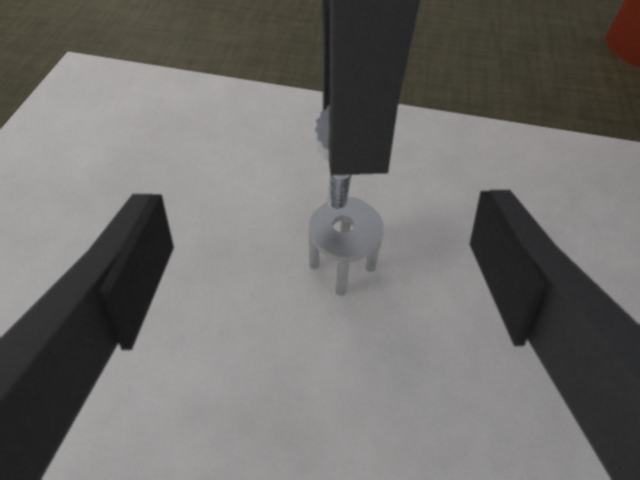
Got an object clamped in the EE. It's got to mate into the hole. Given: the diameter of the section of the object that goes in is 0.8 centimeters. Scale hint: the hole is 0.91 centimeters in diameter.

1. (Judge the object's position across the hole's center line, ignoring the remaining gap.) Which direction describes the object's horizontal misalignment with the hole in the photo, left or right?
Left
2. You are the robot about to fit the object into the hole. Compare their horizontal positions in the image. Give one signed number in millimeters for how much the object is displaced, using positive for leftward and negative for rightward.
+3.3 mm
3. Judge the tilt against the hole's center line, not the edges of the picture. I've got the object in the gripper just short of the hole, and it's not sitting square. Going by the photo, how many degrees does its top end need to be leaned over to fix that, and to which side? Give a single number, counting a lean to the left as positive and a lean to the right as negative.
2°
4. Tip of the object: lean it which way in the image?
Right
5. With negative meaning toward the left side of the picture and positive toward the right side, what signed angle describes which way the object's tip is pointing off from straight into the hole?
-2°
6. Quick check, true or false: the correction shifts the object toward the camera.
True
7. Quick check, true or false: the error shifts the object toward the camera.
False
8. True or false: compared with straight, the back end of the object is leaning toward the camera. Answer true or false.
true
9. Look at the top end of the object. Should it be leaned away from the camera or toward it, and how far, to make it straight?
Away from the camera, 15 degrees
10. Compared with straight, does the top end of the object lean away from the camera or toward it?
toward
